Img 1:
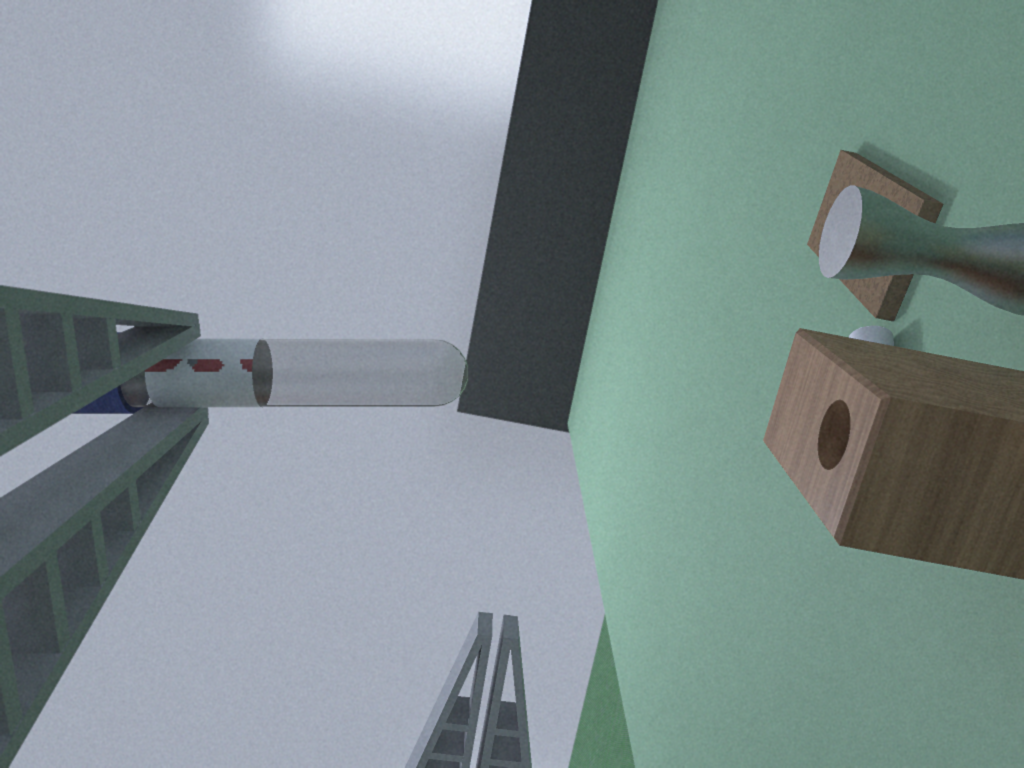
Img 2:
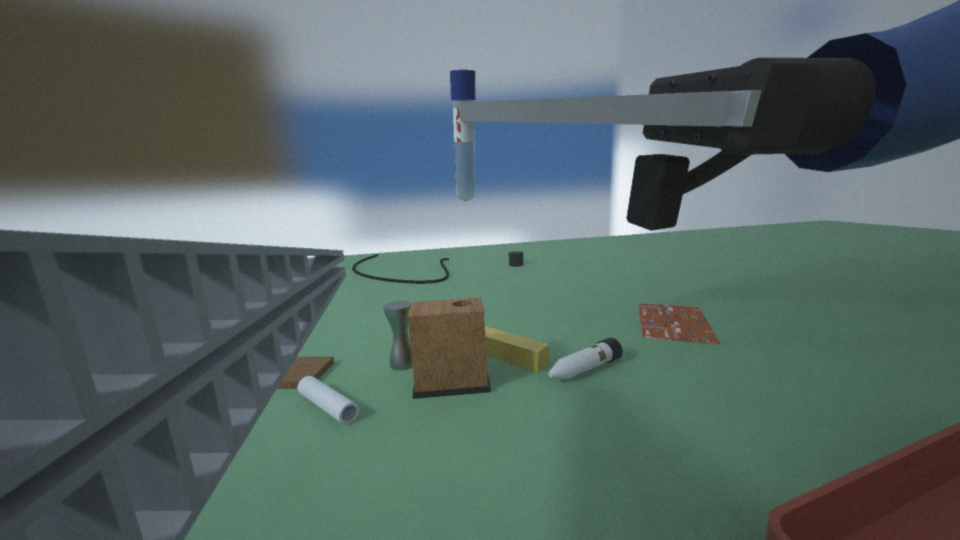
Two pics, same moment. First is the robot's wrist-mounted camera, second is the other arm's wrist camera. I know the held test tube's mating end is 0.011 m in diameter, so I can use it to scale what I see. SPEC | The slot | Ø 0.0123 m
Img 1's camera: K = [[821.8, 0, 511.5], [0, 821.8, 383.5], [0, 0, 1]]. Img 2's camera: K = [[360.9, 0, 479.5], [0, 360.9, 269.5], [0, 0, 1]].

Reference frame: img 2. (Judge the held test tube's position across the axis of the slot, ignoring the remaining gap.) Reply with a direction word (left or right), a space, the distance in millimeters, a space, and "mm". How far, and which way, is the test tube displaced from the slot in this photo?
right 6 mm

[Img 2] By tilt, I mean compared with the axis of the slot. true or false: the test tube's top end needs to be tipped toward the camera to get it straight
false

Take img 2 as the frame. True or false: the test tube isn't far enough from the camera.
False

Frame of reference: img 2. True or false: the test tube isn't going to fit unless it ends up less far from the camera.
True

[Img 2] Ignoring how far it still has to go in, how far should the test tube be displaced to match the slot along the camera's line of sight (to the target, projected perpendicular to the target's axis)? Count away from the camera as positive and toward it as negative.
-1 mm

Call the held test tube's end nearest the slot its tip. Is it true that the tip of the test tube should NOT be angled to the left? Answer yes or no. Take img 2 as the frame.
yes

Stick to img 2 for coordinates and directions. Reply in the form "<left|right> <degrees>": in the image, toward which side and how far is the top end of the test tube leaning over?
right 2

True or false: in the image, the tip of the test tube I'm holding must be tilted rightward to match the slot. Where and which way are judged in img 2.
True
